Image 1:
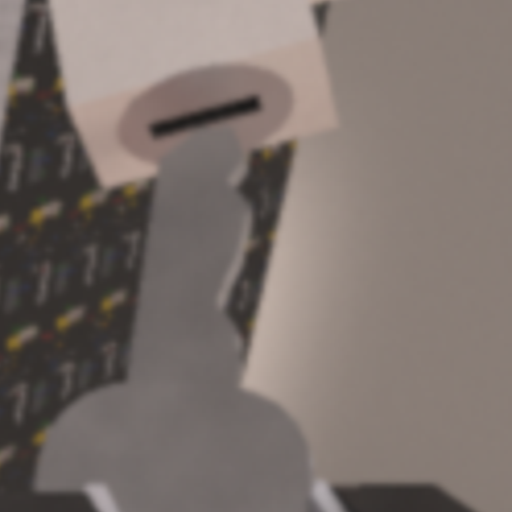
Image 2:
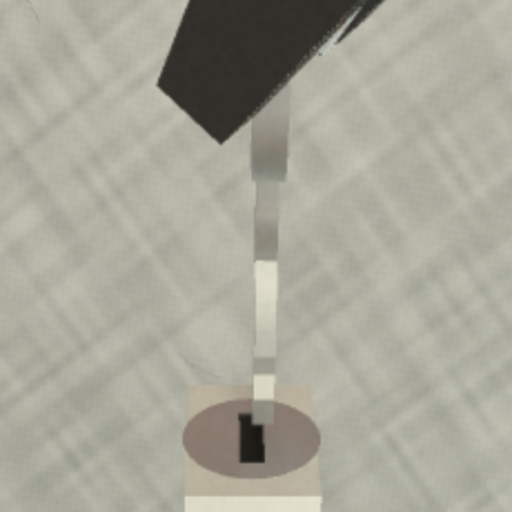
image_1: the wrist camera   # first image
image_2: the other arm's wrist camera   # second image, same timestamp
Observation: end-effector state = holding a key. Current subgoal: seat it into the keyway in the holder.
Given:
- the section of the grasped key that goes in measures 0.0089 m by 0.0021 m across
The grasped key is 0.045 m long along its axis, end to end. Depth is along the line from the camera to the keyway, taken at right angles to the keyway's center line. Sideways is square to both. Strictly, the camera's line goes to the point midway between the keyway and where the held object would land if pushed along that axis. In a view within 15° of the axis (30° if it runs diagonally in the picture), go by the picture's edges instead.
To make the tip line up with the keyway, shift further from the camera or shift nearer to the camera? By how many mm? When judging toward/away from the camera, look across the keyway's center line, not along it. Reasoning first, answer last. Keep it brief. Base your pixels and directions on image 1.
Image 1: tip at (218, 133), keyway at (204, 117)
Image 2: tip at (262, 420), keyway at (251, 437)
Let g be the gap along the axis, d the offset away from image 1's camera, and s the offset to the right in image 1
s ≈ 0.8 mm
In image 1 it looks 1.7 mm out along the axis: 0.83 g + 0.56 d = 1.7
In image 2 it looks 1.2 mm across the axis (right is positive): -1.0 d - 0.02 s = 1.2
Solving: g = 2.9 mm, d = -1.2 mm
So: 1.2 mm further
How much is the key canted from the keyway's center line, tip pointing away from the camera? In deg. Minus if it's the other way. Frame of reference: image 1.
0
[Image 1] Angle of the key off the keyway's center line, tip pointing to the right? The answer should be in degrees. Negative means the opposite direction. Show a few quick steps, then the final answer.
Tip at (218, 133)
30 mm back along its center line: (176, 456)
If it were straight, that would be at (290, 448)
The difference has a component of 113.6 px to the left
At about 13.42 px/mm, that's 113.6 / 13.42 = 8.5 mm
Its rear end leans asin(8.5 / 30) = 16° that way, so its tip points to the right
So: +16
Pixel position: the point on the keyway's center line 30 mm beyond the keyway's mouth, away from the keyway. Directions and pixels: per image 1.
(273, 424)
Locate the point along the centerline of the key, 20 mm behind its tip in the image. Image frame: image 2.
(266, 223)
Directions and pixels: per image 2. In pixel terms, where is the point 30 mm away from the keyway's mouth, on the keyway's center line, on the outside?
(255, 164)
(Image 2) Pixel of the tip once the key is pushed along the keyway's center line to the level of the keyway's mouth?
(262, 442)
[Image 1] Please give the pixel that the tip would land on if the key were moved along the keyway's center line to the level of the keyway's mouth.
(212, 107)
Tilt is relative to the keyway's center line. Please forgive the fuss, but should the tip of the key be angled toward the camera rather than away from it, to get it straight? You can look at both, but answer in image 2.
No
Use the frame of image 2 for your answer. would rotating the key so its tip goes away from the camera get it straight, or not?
yes
